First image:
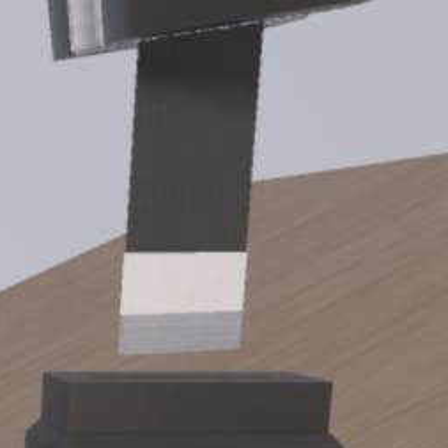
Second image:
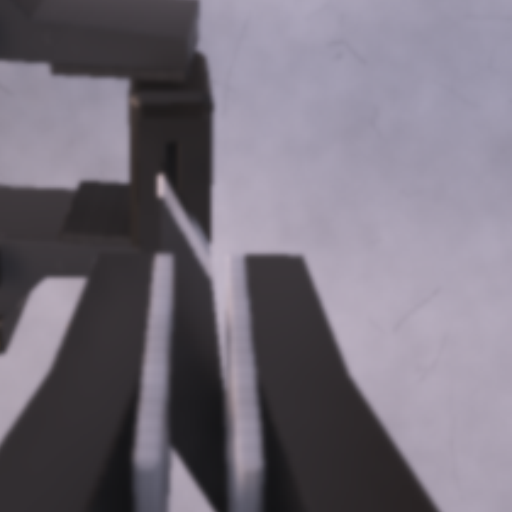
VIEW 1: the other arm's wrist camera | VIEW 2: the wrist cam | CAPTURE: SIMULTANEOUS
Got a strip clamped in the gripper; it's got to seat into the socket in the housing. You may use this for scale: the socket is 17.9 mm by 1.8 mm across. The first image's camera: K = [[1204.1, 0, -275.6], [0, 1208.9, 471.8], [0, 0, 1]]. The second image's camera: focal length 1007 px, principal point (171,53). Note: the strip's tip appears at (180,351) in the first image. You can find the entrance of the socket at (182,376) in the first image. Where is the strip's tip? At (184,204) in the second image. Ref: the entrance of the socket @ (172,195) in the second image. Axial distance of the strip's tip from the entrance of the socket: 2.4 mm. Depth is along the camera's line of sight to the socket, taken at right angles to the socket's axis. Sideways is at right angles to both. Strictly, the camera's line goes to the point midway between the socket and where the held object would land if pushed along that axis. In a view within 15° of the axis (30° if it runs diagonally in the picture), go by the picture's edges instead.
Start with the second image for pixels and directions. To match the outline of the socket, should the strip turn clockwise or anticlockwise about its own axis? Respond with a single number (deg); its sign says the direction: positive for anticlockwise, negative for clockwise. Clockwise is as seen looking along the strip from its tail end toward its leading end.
-26
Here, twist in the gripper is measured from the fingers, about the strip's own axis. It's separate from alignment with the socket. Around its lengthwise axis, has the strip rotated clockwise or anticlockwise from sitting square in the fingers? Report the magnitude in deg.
anticlockwise, 26°
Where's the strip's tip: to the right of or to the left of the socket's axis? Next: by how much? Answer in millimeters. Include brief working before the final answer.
Leading end at (184,204), socket at (172,195)
Gap along the axis ≈ 2.4 mm
Pushed straight in, it lands at (183,196)
Its miss has a component of 11.1 px to the right
Scale that way ≈ 6.49 px/mm
Offset = 11.1 / 6.49 = 1.7 mm
=> right, 1.7 mm
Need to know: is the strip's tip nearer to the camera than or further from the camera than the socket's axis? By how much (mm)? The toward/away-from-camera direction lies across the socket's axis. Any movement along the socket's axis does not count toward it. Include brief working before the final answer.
The second image: leading end at (184,204), socket at (172,195)
The first image: leading end at (180,351), socket at (182,376)
Let g be the gap along the axis, d the offset away from the second image's camera, and s the offset to the right in the second image
s ≈ 1.7 mm
In the second image it looks 1.5 mm out along the axis: 0.51 g + 0.86 d - 0.01 s = 1.5
In the first image it looks 2.6 mm out along the axis: 0.99 g + 0.04 d + 0.09 s = 2.6
Solving: g = 2.5 mm, d = 0.3 mm
=> further, 0.3 mm
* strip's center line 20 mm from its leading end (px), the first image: (194,151)
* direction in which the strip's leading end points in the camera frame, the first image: [0.00, 0.98, 0.19]
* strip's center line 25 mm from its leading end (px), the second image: (191,306)
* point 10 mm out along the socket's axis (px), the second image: (174,230)
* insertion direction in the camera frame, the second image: [-0.03, -0.39, 0.92]
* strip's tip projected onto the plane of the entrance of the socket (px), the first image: (178,375)
